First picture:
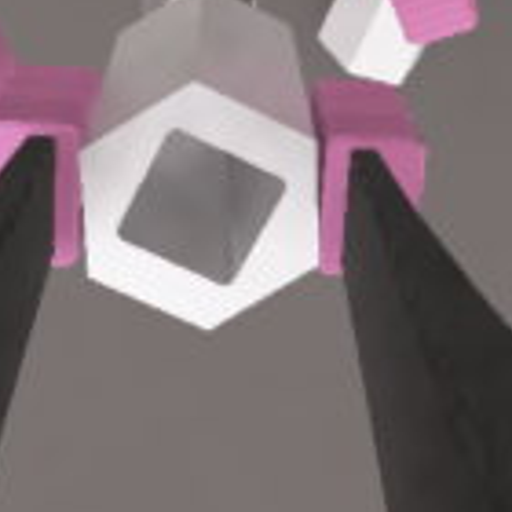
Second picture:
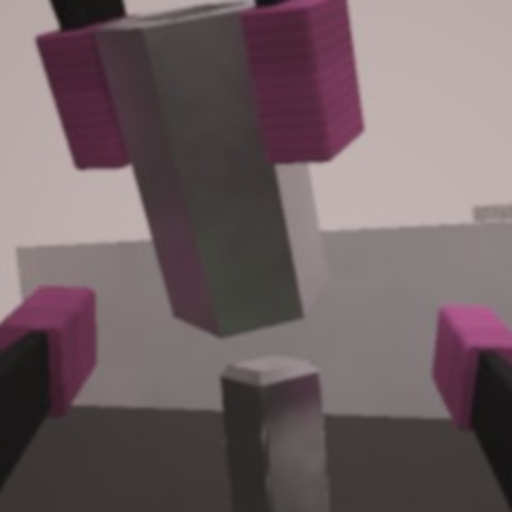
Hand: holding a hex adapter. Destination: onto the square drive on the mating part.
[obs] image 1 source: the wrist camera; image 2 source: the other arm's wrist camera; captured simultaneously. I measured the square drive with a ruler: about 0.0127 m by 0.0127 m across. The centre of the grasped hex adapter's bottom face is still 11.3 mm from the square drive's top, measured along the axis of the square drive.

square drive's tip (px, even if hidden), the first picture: (198, 39)
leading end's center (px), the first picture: (207, 75)
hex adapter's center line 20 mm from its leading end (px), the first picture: (205, 123)
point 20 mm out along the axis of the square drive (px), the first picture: (201, 127)
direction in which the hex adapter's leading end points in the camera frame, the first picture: [-0.07, -0.28, 0.96]
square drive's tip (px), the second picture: (268, 363)
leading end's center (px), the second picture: (252, 299)
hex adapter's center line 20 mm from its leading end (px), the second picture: (227, 185)
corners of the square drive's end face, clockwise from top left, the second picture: (225, 365), (275, 354), (312, 360), (261, 373)
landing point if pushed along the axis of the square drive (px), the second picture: (257, 365)
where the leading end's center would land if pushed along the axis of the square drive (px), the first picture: (206, 28)
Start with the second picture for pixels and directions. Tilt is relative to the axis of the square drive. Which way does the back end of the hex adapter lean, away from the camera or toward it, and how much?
Toward the camera, 19 degrees.
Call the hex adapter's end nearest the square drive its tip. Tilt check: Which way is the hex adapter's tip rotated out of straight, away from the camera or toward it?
The tip is rotated 19° away from the camera.
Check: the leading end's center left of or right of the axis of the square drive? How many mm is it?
1.8 mm left
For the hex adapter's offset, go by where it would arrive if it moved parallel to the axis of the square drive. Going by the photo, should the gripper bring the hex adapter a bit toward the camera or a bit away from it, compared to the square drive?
A bit away from the camera, 1.2 mm.
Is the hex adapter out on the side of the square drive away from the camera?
No
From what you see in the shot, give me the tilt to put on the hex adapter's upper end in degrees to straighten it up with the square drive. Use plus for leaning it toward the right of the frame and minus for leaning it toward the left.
7°
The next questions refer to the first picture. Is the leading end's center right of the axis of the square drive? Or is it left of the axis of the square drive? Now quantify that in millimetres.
1.2 mm right
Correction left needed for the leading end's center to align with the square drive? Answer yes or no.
yes
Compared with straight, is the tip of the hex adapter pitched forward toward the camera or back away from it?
The tip is pitched back away from the camera.
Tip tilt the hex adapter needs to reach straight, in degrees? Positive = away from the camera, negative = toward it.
-20°
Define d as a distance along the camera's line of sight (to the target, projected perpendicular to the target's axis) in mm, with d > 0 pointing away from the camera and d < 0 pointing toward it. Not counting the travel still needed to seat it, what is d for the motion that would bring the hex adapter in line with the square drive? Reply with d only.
1.8
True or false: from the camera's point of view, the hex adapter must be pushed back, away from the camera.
True
